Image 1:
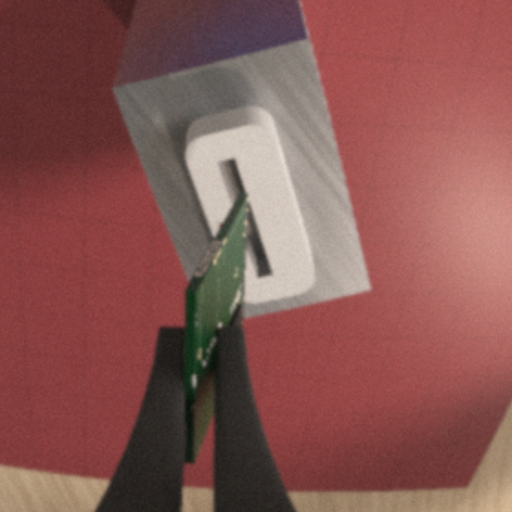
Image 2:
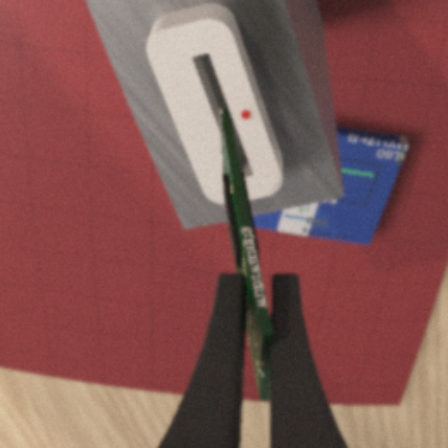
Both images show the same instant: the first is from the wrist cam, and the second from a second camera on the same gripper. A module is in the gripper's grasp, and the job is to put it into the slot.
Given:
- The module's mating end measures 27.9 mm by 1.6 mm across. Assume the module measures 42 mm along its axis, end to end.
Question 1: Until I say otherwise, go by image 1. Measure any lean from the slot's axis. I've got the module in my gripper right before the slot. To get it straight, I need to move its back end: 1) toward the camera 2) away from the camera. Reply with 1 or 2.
2
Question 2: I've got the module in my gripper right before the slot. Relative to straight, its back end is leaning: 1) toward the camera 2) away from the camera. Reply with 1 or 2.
1
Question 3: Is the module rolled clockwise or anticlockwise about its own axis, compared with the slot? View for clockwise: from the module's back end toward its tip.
clockwise
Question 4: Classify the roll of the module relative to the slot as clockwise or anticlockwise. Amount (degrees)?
clockwise, 16 deg
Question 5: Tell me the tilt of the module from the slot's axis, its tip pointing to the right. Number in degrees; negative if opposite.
10
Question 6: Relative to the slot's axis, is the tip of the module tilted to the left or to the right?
right
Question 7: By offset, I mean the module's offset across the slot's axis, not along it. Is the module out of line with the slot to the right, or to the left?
left
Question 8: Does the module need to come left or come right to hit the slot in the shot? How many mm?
Right, 1.2 mm
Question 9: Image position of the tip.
[241, 265]
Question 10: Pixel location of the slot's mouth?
[246, 221]
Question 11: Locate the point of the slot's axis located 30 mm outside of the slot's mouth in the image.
[251, 329]
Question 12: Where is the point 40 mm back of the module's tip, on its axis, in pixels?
[192, 375]
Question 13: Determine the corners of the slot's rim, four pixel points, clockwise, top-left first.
[216, 161], [234, 157], [273, 274], [257, 278]
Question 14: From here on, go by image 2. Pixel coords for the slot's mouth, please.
[224, 119]
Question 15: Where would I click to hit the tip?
[226, 157]
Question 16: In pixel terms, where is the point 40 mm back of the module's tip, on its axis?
[264, 360]
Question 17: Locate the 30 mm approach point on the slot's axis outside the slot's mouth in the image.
[212, 217]
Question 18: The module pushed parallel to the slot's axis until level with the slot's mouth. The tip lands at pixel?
[230, 118]
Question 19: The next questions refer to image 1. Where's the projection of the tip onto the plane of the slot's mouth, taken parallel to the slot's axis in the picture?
[240, 221]
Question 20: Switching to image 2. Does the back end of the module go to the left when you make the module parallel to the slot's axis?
yes
